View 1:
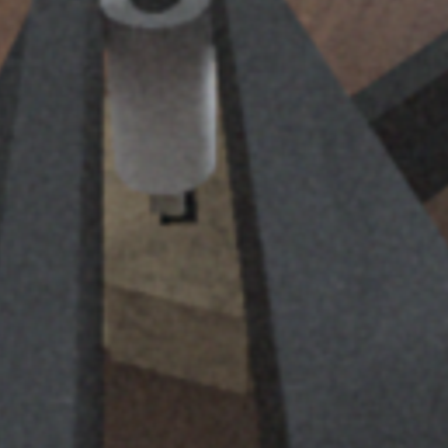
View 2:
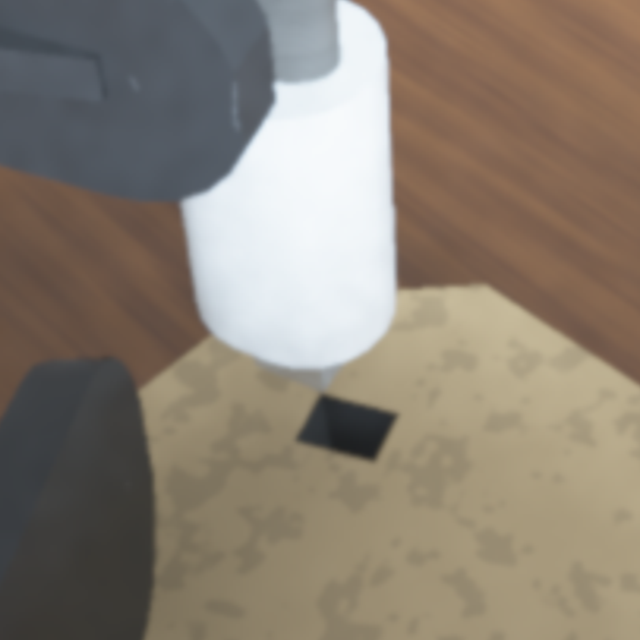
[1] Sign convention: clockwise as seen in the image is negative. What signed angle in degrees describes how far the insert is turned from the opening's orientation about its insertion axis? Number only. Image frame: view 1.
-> -6
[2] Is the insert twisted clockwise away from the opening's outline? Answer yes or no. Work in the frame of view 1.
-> Yes
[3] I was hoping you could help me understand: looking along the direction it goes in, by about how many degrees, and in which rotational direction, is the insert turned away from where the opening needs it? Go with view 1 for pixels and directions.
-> 6° clockwise
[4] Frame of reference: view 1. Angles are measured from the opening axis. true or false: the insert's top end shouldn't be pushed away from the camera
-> true
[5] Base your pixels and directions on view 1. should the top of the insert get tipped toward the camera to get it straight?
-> yes
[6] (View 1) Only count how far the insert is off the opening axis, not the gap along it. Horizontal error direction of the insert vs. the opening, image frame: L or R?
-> L
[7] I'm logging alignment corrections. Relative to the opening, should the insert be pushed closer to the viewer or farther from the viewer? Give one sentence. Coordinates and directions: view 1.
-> It should be pushed farther from the viewer.
